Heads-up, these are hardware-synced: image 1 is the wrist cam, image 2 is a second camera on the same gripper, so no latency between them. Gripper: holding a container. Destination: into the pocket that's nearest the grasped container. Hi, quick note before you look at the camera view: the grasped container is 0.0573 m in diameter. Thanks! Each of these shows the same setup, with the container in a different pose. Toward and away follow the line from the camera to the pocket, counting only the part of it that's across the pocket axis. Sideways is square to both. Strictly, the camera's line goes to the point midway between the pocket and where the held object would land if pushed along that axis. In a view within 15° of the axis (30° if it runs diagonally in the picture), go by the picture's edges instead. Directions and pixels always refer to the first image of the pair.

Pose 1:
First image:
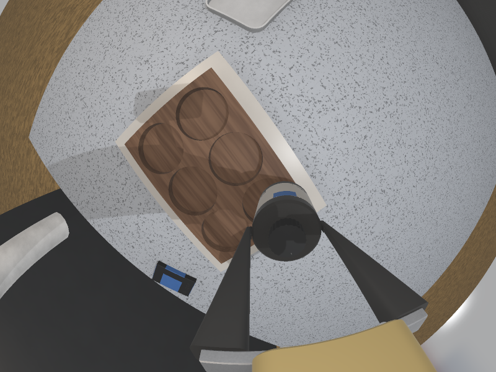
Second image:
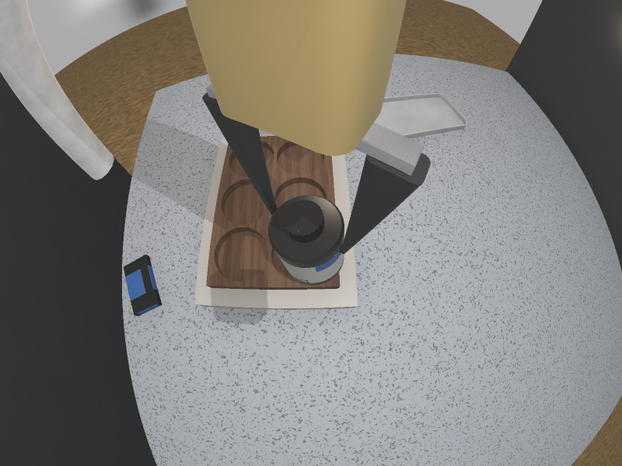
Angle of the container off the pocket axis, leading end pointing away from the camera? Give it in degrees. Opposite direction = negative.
+3.6

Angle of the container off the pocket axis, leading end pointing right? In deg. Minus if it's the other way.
+7.8
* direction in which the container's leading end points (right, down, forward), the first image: [0.13, -0.23, 0.96]

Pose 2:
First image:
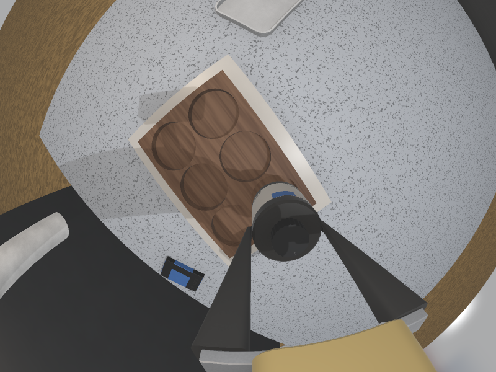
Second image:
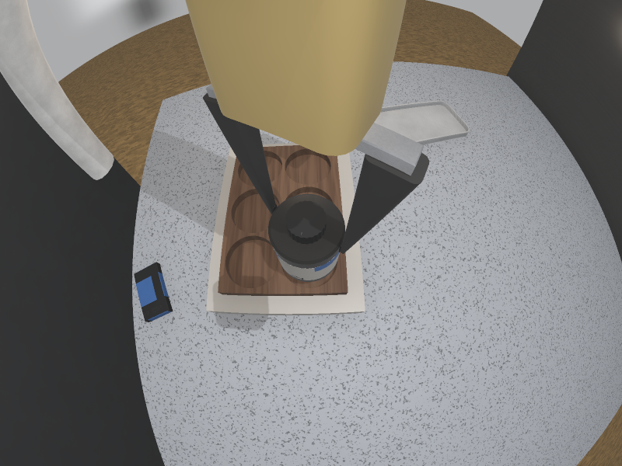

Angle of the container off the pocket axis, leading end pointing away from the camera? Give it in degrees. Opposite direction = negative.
0.0

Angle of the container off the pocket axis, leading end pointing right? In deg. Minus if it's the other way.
0.0

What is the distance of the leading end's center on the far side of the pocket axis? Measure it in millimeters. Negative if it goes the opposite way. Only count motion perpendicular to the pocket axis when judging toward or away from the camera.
0.0
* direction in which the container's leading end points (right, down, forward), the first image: [0.01, -0.23, 0.97]

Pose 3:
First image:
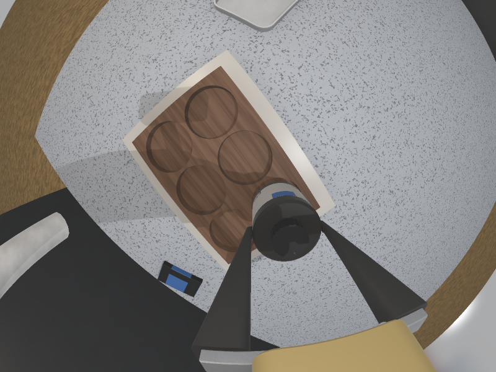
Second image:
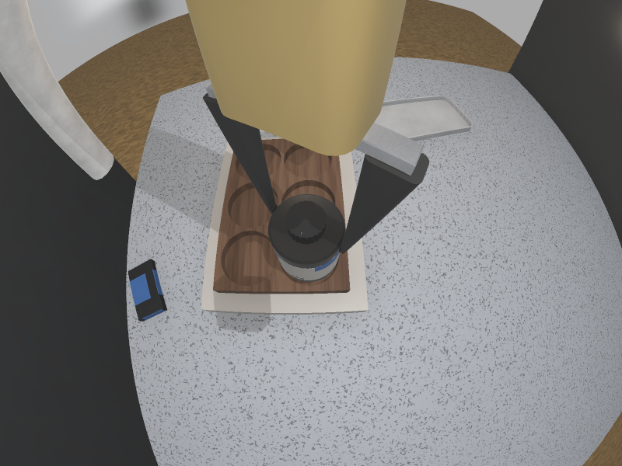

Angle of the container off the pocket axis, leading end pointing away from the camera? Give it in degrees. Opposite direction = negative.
+0.1

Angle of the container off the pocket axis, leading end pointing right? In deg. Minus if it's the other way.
+0.2

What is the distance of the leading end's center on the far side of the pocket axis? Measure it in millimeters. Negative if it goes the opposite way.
+0.1
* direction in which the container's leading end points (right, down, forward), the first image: [0.01, -0.23, 0.97]

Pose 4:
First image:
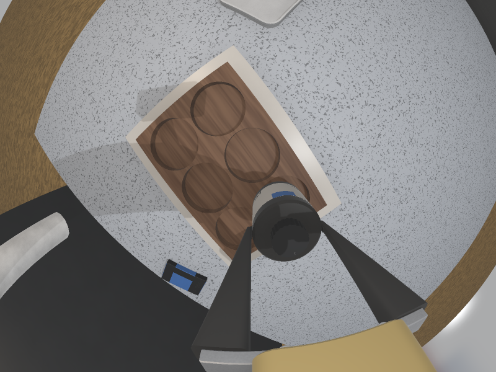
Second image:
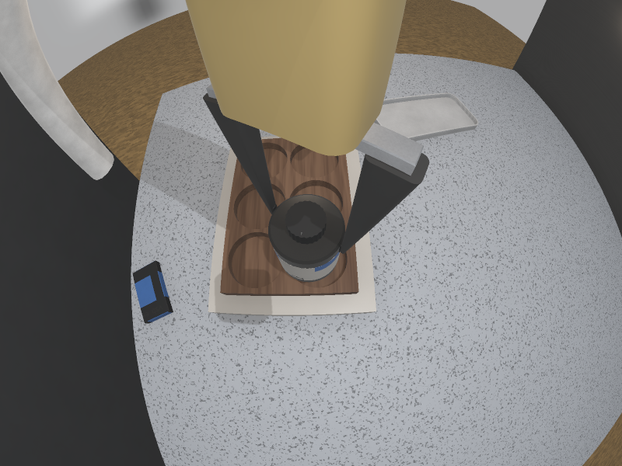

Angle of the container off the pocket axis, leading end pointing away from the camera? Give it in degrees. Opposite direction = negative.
+1.2
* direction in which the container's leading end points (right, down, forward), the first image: [0.01, -0.23, 0.97]

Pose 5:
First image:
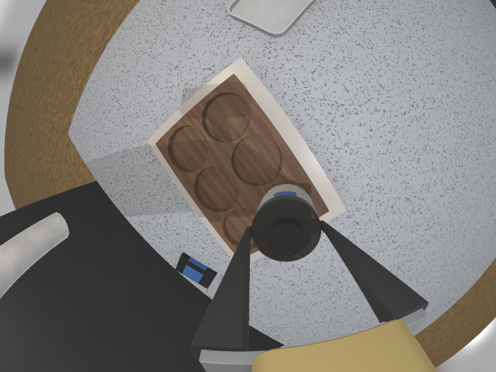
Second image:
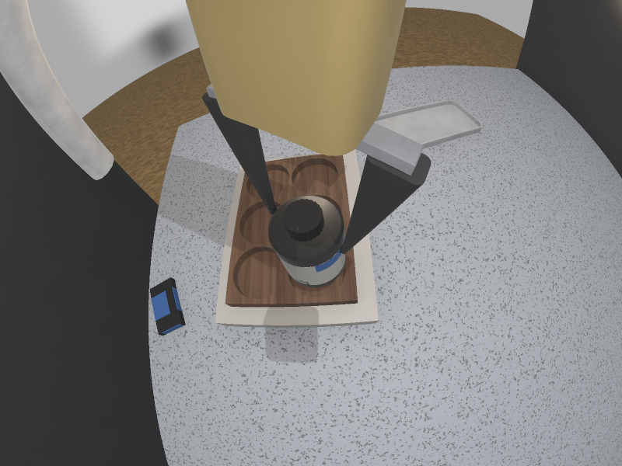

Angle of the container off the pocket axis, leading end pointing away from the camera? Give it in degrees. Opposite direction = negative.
+2.2

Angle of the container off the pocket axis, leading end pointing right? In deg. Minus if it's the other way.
-0.1

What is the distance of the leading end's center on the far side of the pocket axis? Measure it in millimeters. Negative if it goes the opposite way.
-3.2
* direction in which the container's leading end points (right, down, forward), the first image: [0.17, -0.19, 0.97]

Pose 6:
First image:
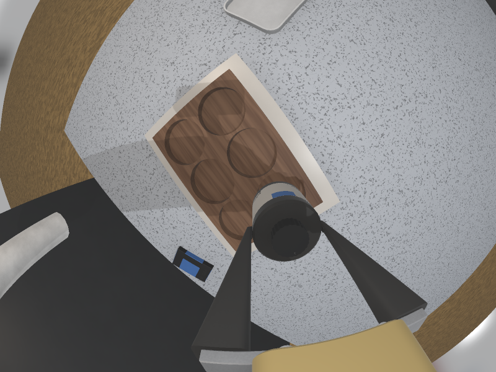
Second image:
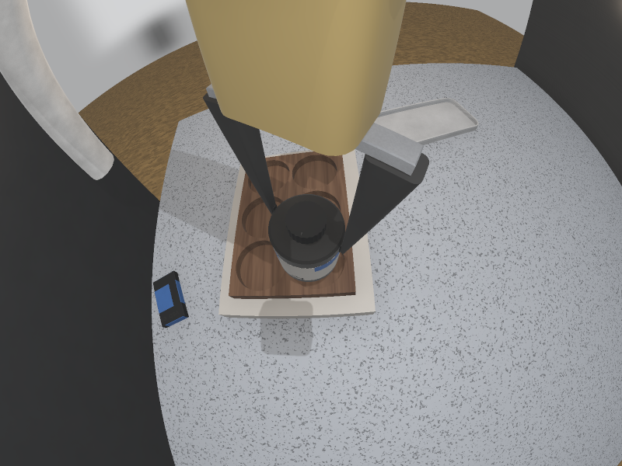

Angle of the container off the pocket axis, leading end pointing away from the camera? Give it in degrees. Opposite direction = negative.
+1.2

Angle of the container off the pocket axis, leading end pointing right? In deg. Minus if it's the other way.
-8.3

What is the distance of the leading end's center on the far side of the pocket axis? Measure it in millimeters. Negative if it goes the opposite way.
+3.0
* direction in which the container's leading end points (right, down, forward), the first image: [0.01, -0.23, 0.97]
